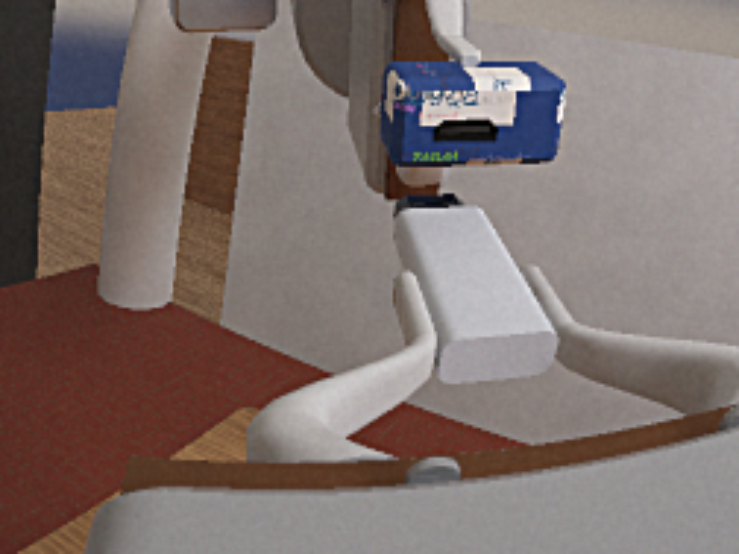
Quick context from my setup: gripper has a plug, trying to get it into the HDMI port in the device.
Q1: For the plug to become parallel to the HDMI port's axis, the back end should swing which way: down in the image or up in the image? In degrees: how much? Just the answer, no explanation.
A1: 1° up

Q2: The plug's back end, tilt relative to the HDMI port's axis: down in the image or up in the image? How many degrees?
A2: 1° down

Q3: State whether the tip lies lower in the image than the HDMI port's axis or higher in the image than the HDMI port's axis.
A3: lower

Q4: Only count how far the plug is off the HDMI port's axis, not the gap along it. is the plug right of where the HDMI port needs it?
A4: no

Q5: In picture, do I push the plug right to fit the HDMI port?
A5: Yes
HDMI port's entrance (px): (466, 130)
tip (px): (428, 204)
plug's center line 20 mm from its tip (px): (452, 255)
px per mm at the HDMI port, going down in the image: 4.5
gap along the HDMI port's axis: 11.9 mm
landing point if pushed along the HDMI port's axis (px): (416, 179)
